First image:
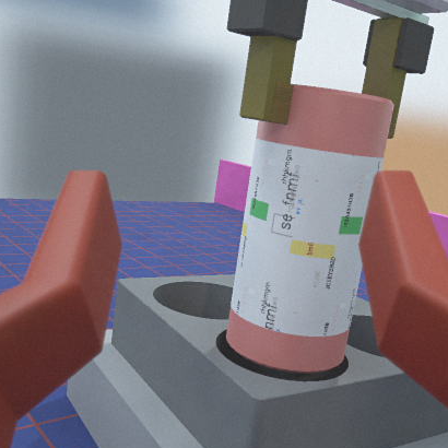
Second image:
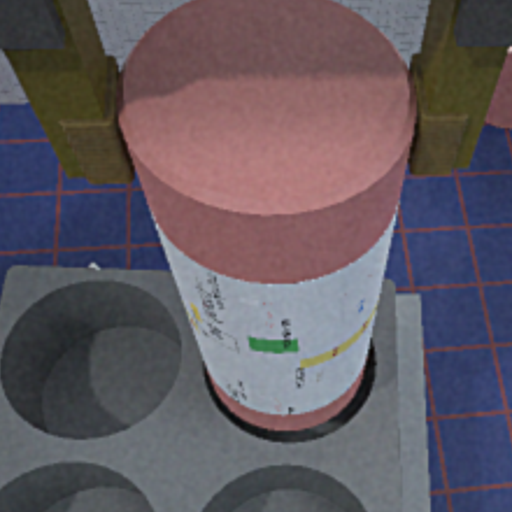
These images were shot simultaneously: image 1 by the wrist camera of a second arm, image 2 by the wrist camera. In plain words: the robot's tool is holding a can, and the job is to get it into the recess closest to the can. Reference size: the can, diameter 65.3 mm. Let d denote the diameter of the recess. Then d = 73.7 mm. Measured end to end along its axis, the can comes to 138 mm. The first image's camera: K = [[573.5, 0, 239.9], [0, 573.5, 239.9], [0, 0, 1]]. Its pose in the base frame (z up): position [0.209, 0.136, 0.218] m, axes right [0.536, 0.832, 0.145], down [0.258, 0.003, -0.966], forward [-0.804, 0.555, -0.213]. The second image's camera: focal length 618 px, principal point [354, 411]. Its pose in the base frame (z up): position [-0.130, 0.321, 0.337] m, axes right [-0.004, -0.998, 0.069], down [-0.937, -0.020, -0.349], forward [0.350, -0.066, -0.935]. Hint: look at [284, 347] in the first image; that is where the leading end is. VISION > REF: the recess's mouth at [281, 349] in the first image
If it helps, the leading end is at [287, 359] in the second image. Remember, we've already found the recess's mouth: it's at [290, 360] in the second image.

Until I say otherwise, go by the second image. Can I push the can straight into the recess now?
Yes. It's lined up and straight, so push it straight in.
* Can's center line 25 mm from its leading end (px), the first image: [291, 304]
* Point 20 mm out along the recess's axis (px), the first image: [287, 315]
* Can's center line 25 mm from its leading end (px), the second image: [285, 331]
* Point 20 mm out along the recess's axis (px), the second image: [289, 339]
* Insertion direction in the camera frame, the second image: [-0.07, 0.35, 0.93]
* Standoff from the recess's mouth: 0.14 cm
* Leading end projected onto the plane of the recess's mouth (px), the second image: [287, 361]
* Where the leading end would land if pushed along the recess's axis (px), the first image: [283, 349]
